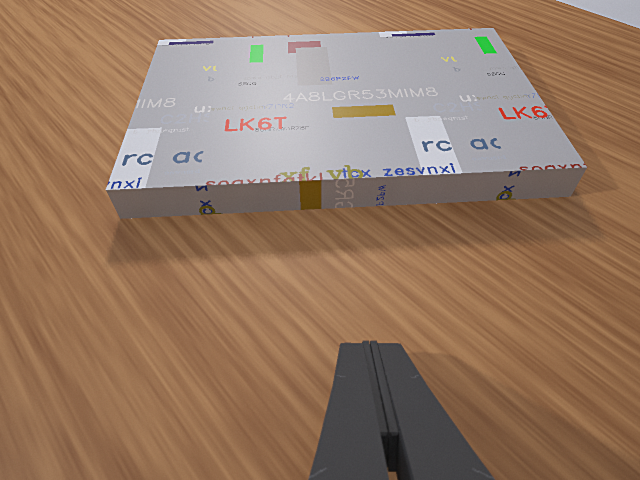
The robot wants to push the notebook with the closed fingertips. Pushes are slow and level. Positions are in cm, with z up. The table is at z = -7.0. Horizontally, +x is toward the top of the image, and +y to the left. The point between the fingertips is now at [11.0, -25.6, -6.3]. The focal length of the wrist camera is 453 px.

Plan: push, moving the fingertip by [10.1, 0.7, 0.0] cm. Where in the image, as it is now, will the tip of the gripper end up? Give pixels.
[332, 100]

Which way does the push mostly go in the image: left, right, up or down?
up

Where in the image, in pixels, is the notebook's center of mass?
[337, 107]

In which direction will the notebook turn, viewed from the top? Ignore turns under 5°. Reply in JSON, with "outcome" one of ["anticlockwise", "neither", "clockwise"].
{"outcome": "neither"}

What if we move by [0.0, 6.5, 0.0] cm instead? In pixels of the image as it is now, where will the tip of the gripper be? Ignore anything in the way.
[80, 355]
